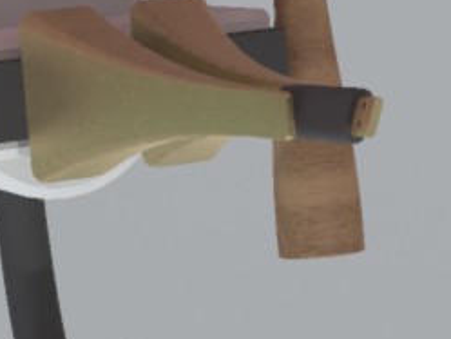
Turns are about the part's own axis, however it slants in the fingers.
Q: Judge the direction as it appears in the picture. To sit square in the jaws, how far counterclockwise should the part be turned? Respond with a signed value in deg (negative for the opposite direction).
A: 23
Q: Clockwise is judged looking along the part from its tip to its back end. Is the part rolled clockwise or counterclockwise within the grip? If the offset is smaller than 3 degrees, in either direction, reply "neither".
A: clockwise
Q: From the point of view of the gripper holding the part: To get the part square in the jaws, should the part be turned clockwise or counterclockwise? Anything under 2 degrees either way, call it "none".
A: clockwise
